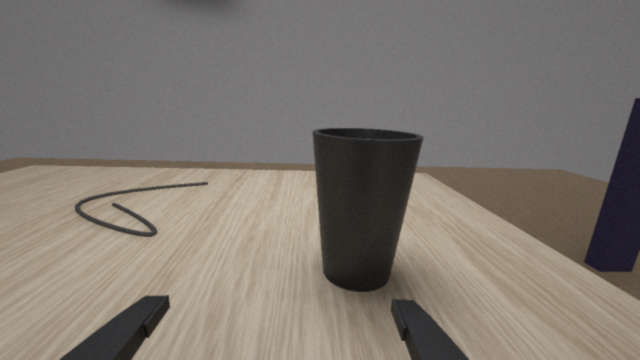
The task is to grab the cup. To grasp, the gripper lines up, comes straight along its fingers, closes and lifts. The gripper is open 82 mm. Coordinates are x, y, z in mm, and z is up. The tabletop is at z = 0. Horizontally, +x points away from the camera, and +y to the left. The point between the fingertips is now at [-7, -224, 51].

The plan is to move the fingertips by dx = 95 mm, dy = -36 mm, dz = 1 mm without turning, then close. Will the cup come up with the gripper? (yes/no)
yes

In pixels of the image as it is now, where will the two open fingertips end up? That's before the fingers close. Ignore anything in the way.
[292, 208] and [410, 211]

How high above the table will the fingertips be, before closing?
51 mm
